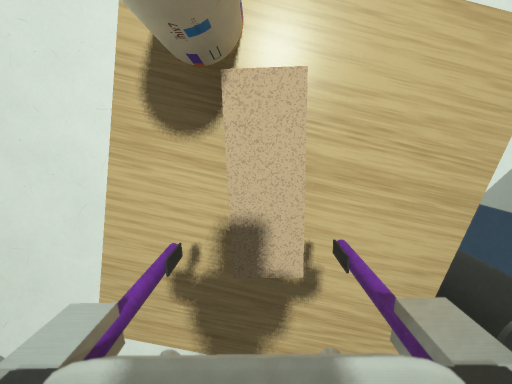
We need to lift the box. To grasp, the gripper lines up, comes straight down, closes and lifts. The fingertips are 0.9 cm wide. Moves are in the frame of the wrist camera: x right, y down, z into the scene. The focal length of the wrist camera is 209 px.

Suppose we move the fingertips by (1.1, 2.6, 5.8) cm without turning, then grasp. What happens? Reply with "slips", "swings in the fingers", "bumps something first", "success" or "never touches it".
success

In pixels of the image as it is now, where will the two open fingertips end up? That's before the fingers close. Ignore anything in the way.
(217, 260) and (322, 258)

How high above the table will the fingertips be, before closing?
1.3 cm

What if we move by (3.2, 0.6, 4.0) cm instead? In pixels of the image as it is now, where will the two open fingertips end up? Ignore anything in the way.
(237, 243) and (353, 241)

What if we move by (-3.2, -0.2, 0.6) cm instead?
(137, 243) and (280, 240)

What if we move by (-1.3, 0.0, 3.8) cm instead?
(182, 236) and (299, 234)

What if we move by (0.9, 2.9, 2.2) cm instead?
(204, 280) and (333, 278)

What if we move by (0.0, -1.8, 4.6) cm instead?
(201, 213) and (312, 210)

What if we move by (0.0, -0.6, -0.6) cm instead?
(178, 242) and (336, 239)

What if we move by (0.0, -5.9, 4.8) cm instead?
(201, 165) and (312, 162)

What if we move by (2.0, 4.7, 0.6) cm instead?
(215, 317) and (360, 315)
